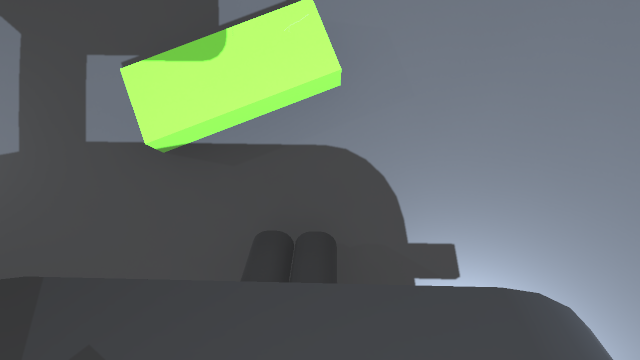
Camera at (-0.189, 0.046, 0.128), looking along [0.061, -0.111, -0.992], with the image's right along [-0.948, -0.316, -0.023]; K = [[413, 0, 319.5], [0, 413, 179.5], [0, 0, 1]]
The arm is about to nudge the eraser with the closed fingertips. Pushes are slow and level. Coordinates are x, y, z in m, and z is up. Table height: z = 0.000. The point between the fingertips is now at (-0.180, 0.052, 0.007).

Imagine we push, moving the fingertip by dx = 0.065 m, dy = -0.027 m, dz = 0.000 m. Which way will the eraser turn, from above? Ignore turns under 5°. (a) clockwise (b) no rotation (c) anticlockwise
a

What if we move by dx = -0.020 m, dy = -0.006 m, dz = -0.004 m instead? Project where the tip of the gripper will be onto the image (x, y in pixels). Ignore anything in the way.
(364, 246)
